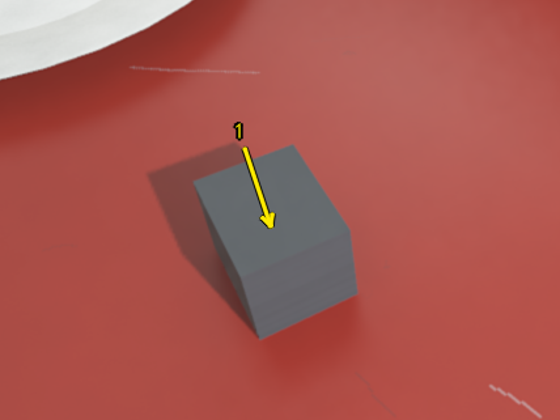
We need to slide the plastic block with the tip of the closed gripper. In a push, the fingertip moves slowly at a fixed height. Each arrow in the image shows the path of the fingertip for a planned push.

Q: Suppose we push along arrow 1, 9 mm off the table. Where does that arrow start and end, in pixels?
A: From [244, 148] to [270, 225]

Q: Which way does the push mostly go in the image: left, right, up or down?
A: down

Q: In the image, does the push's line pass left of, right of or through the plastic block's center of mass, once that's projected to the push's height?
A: Through it

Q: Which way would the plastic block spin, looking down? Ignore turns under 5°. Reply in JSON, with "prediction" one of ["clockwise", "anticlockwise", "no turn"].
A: {"prediction": "no turn"}
